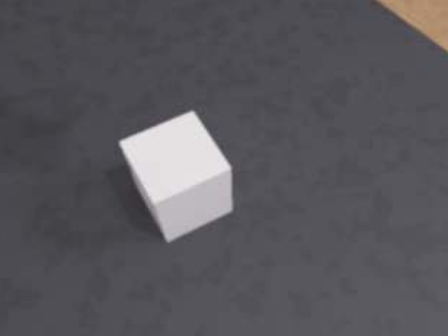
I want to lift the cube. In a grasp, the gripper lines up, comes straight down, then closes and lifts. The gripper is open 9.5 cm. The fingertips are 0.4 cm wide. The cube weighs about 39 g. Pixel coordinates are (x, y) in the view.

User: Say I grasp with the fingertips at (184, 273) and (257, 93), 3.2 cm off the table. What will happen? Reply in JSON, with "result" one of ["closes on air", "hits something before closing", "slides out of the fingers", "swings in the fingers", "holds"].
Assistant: {"result": "slides out of the fingers"}
